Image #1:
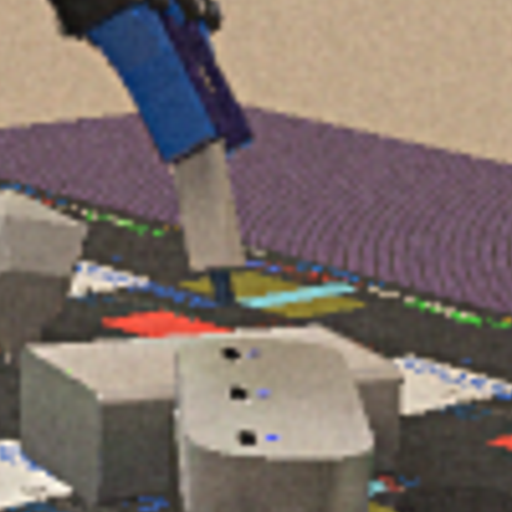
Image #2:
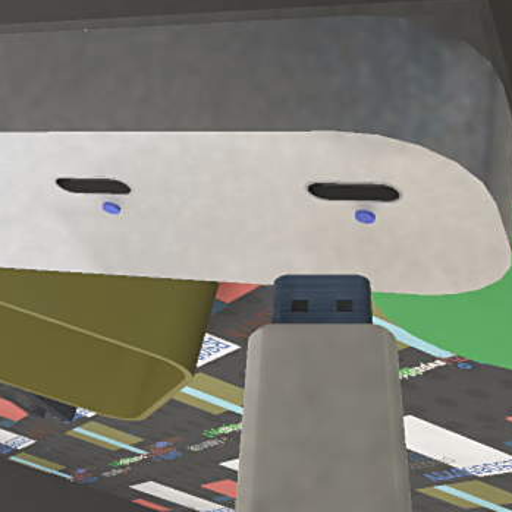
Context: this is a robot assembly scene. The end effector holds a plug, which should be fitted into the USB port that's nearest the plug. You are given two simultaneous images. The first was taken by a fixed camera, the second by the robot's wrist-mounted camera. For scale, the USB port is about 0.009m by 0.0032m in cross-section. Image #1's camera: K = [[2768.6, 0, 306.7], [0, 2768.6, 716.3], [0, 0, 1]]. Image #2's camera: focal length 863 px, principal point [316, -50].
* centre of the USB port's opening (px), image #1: [231, 354]
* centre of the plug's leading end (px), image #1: [226, 305]
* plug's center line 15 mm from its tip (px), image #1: [211, 227]
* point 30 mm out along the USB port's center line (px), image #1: [238, 197]
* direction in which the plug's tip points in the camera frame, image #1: [0.19, 0.98, 0.12]
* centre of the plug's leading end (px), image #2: [321, 282]
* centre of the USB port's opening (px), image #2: [353, 191]
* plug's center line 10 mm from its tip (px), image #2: [322, 392]
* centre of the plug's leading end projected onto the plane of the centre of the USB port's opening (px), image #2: [341, 183]
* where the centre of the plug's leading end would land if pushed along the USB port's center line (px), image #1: [223, 354]

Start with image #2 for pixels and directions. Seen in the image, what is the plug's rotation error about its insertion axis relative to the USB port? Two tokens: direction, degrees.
clockwise 16

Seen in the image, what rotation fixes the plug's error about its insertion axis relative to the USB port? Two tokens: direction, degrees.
anticlockwise 16

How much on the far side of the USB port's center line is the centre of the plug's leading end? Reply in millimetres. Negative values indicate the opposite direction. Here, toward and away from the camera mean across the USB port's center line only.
-1

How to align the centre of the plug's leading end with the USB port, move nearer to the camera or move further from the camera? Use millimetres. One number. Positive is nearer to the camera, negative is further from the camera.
-1

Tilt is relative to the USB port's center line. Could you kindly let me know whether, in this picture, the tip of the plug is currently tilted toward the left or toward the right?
The tip is tilted toward the left.

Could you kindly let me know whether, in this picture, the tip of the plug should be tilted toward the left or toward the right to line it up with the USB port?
The tip should be tilted toward the right.

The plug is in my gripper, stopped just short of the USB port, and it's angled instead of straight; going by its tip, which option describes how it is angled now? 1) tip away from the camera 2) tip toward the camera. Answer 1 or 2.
1

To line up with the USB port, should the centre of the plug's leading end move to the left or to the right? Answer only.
right

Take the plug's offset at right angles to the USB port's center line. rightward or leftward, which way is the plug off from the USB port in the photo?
leftward
